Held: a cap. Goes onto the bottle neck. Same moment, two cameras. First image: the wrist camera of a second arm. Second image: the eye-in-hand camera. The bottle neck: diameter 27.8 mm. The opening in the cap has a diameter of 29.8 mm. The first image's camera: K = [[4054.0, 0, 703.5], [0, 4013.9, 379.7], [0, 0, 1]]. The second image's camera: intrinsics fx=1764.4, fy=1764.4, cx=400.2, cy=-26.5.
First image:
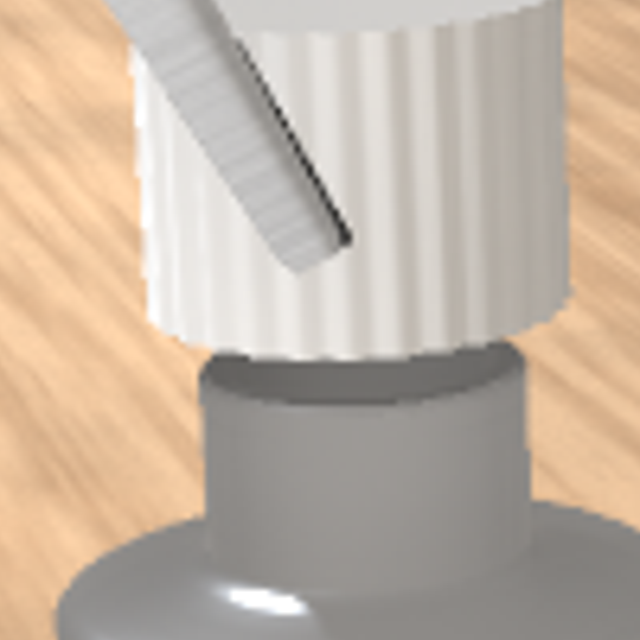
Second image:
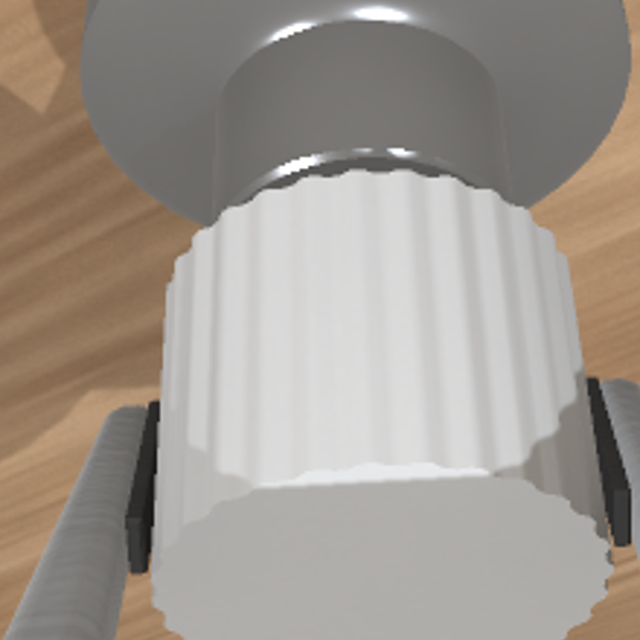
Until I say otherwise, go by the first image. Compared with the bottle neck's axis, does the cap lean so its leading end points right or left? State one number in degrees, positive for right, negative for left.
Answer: 0
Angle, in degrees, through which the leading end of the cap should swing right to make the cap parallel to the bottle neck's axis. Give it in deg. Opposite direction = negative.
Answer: 0
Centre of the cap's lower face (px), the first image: [360, 301]
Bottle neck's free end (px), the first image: [362, 361]
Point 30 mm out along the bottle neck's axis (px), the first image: [346, 16]
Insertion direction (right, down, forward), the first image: [0.02, 0.96, 0.29]
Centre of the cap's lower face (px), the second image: [369, 301]
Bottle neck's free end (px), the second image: [365, 254]
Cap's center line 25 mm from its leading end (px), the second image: [382, 563]
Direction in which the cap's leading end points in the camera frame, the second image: [-0.05, -0.68, 0.73]
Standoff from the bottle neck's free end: 5.2 mm
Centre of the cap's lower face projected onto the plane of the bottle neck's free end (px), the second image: [367, 253]
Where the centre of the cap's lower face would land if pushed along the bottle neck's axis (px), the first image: [362, 360]
